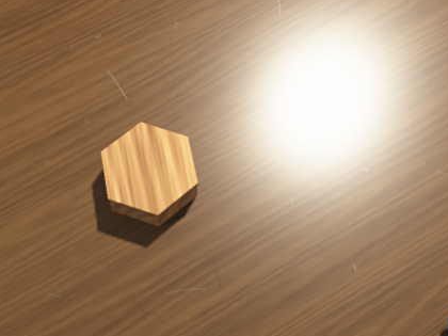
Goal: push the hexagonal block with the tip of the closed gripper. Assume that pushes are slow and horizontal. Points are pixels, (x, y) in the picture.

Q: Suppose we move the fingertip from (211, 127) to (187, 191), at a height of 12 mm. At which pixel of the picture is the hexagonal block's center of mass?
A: (149, 173)

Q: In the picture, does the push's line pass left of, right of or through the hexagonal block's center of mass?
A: Right of it

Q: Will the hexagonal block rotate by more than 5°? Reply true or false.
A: true
